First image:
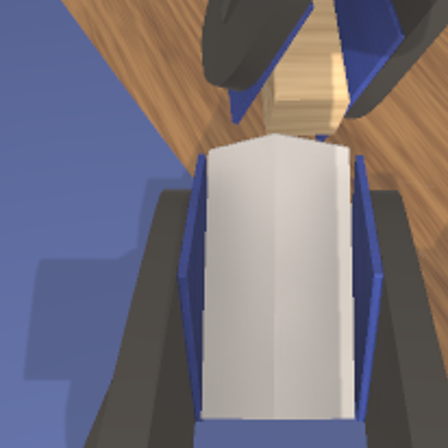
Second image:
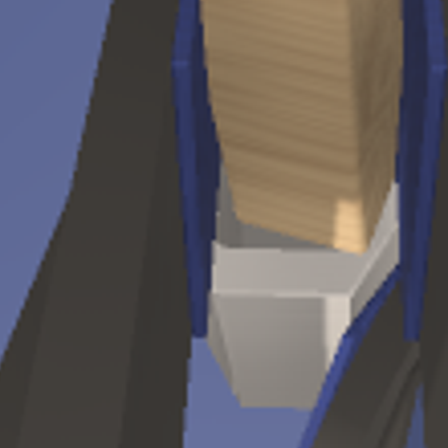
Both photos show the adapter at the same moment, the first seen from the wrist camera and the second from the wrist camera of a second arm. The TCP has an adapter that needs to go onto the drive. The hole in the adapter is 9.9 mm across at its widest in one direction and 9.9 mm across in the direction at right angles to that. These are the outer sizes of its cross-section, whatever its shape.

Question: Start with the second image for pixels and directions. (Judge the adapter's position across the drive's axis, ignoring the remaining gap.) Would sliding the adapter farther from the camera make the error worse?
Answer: Yes
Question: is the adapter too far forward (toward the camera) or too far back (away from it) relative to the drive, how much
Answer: too far back, 3 mm
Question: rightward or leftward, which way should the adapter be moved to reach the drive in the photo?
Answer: rightward
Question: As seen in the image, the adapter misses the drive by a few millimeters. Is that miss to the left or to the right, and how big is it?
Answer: To the left, 3 mm
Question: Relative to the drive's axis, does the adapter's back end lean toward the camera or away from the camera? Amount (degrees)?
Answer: away, 7 degrees
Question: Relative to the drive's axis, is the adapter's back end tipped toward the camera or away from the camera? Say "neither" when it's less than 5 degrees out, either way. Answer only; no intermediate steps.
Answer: away
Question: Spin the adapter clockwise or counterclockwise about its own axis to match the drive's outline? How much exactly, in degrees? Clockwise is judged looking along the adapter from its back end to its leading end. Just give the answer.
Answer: counterclockwise, 17 degrees
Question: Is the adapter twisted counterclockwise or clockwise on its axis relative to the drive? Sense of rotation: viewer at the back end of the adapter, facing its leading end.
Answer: clockwise
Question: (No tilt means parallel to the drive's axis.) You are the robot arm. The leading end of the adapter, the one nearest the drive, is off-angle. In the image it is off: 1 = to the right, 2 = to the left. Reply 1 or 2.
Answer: 1
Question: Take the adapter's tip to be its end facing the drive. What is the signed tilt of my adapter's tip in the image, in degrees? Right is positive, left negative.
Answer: 2°
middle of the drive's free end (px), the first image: (306, 118)
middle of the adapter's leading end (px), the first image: (280, 161)
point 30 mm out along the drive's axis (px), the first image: (335, 352)
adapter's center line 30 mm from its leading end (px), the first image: (280, 404)
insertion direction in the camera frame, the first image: [-0.10, -0.91, 0.40]
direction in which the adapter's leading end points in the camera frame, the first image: [0.00, -0.94, 0.33]
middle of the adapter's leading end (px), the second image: (286, 187)
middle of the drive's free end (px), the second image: (321, 180)
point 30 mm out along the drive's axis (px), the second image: (343, 354)
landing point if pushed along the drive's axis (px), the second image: (280, 149)
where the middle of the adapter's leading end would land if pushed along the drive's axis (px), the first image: (276, 124)
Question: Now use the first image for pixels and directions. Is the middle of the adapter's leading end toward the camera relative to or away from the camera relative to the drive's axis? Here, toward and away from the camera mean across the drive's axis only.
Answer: away
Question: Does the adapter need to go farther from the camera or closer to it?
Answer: Closer to the camera, by 1 mm.
